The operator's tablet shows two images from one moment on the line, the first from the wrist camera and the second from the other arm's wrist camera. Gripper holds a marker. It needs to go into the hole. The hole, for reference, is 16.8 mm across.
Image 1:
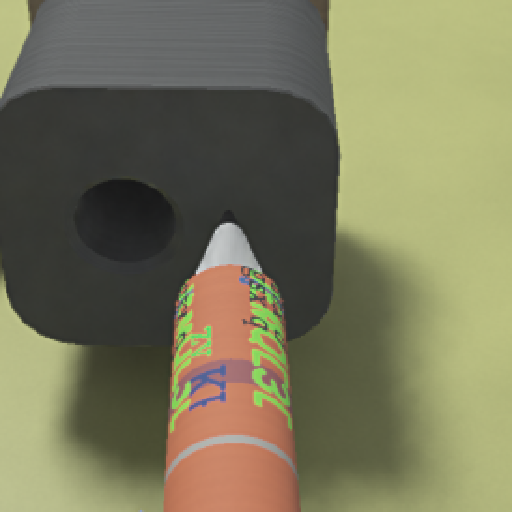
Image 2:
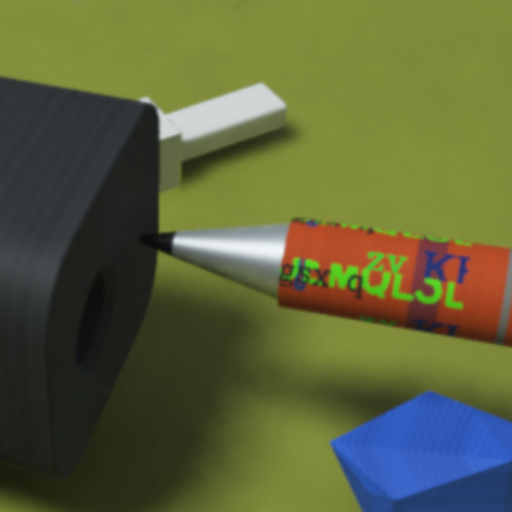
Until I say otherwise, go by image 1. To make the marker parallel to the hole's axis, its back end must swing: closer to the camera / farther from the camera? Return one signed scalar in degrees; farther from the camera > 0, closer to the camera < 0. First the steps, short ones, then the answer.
If it were straight, the marker would be seen about 35° from end-on
It's seen about 32° from end-on
Its back end leans 35 - 32 = 3° closer to the camera, so its leading end points farther from the camera
So: +3
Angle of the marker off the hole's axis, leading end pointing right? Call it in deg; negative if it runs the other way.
-2
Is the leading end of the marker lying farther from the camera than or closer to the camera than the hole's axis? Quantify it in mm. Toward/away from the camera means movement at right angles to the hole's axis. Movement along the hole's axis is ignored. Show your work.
Image 1: leading end at (228, 214), hole at (124, 226)
Image 2: leading end at (140, 238), hole at (96, 319)
Let g be the gap along the axis, d the offset away from image 1's camera, and s the offset to the right in image 1
s ≈ 16.6 mm
In image 1 it looks -4.9 mm out along the axis: 0.59 g + 0.8 d - 0.06 s = -4.9
In image 2 it looks 4.0 mm out along the axis: 0.97 g + 0.16 d + 0.19 s = 4.0
Solving: g = 1.9 mm, d = -6.3 mm
So: 6.3 mm closer
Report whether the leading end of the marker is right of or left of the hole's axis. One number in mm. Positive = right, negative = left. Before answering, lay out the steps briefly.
Leading end at (228, 214), hole at (124, 226)
Gap along the axis ≈ 2.0 mm
Pushed straight in, it lands at (228, 207)
Its miss has a component of 101.7 px right
Scale that way ≈ 6.14 px/mm
Offset = 101.7 / 6.14 = 16.6 mm
So: +16.6
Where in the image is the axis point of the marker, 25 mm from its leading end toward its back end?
(229, 309)
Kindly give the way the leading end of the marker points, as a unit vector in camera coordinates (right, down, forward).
[-0.06, -0.49, 0.87]
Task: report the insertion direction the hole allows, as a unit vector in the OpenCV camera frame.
[-0.02, -0.53, 0.85]
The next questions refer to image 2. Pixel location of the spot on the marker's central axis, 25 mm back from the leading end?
(286, 262)
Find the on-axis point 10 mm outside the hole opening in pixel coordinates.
(154, 334)
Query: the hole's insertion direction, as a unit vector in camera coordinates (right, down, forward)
[-0.90, -0.21, 0.38]
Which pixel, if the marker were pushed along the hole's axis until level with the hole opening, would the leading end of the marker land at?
(129, 236)
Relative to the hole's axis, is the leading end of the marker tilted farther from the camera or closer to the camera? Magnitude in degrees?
1° farther
